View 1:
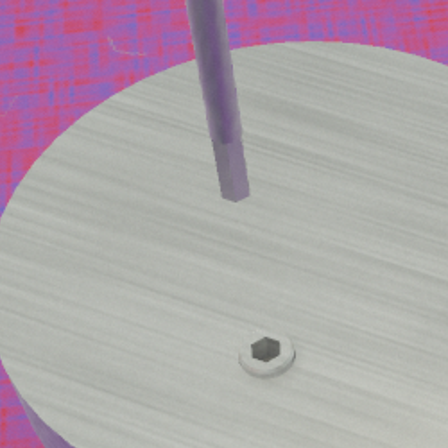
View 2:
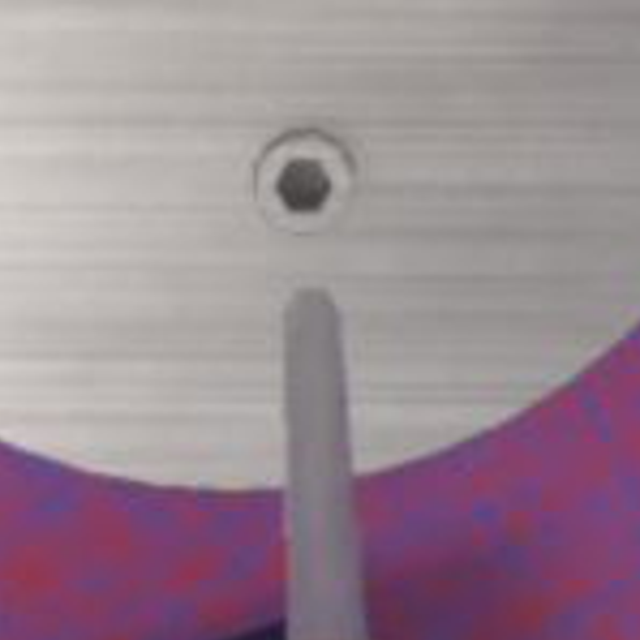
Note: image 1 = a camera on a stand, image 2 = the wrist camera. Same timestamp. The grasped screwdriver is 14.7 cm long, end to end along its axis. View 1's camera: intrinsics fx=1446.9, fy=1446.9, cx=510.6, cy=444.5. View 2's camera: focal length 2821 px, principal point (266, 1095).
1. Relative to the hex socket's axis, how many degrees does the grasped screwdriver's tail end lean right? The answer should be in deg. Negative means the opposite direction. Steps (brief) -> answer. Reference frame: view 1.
Tip at (235, 192)
20 mm back along its center line: (214, 66)
If it were straight, that would be at (209, 69)
The difference has a component of 6.2 px right
At about 8.91 px/mm, that's 6.2 / 8.91 = 0.7 mm
Its tail end leans asin(0.7 / 20) = 2° that way, so its tip points left
Answer: 2
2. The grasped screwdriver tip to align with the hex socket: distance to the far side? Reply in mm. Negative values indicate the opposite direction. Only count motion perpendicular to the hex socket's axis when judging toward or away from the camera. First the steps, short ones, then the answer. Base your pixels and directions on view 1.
View 1: tip at (235, 192), hex socket at (265, 349)
View 2: tip at (311, 312), hex socket at (303, 186)
Let g be the gap along the axis, d the offset away from view 1's camera, and s the offset to the right in view 1
s ≈ 0.6 mm
In view 1 it looks 19.8 mm out along the axis: 0.62 g + 0.78 d = 19.8
In view 2 it looks 8.3 mm out along the axis: 0.26 g - 0.77 d - 0.59 s = 8.3
Solving: g = 32.3 mm, d = -0.3 mm
Answer: 0.3
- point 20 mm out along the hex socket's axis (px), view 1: (245, 257)
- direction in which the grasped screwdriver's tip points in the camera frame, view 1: [-0.04, 0.58, 0.82]
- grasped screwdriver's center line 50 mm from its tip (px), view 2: (324, 563)
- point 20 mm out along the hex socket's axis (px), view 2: (302, 260)
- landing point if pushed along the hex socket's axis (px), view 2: (312, 185)
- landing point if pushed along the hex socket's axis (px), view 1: (270, 350)
